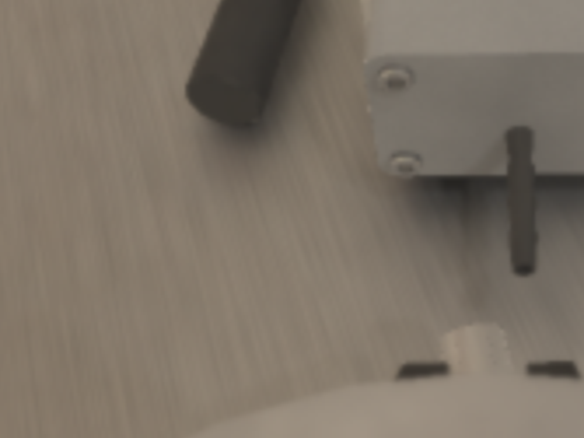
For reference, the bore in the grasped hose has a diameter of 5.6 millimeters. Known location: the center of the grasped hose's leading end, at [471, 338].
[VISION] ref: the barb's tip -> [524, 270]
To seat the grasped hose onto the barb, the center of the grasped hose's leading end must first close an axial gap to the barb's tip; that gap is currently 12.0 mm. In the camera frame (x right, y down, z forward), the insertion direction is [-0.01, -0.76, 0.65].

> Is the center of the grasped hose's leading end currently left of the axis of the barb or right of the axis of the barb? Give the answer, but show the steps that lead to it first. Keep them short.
Leading end at [471, 338], barb at [524, 270]
Gap along the axis ≈ 12.0 mm
Pushed straight on, it lands at [471, 270]
Its miss has a component of 52.7 px left
Scale that way ≈ 5.91 px/mm
Offset = 52.7 / 5.91 = 8.9 mm
Answer: left
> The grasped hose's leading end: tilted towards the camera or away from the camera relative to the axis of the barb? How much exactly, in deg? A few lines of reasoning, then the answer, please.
Leading end at [471, 338]
10 mm back along its center line: [483, 398]
If it were straight, that would be at [471, 399]
The difference has a component of 0.2 px away from the camera
At about 2.53 px/mm, that's 0.2 / 2.53 = 0.1 mm
Its rear end leans asin(0.1 / 10) = 1° that way, so its leading end points towards the camera
Answer: 1° towards
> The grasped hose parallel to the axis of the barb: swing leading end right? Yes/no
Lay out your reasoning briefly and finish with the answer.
Leading end at [471, 338]
10 mm back along its center line: [483, 398]
If it were straight, that would be at [471, 399]
The difference has a component of 11.6 px right
At about 6.44 px/mm, that's 11.6 / 6.44 = 1.8 mm
Its rear end leans asin(1.8 / 10) = 10° that way, so its leading end points left
Answer: yes
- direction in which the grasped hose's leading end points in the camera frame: [-0.19, -0.75, 0.64]
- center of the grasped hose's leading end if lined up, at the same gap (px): [526, 337]
